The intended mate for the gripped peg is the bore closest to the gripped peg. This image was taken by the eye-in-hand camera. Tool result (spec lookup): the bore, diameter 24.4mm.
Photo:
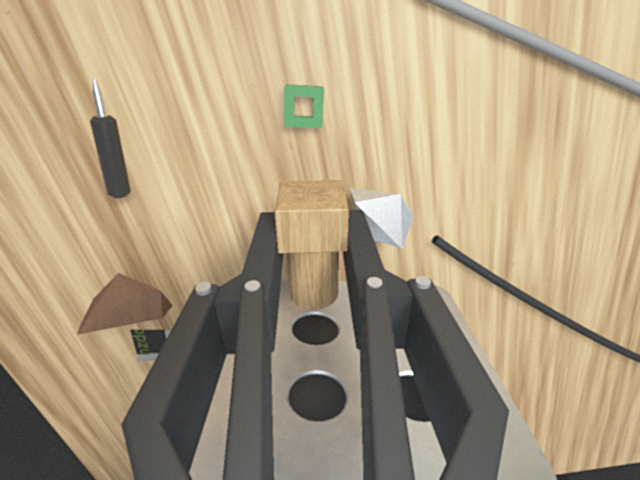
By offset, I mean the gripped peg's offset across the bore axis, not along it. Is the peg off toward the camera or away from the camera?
toward the camera

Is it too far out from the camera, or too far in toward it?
Too far in toward the camera, 4 mm.

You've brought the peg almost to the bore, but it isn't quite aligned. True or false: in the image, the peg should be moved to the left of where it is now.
False

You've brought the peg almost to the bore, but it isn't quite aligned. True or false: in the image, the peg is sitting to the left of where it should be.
True

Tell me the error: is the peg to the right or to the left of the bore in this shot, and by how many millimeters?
To the left, 2 millimeters

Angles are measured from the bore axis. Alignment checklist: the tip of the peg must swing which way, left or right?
left

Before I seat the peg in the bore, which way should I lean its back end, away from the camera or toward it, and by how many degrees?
Away from the camera, by 6 degrees.

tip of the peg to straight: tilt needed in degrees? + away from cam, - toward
-6°
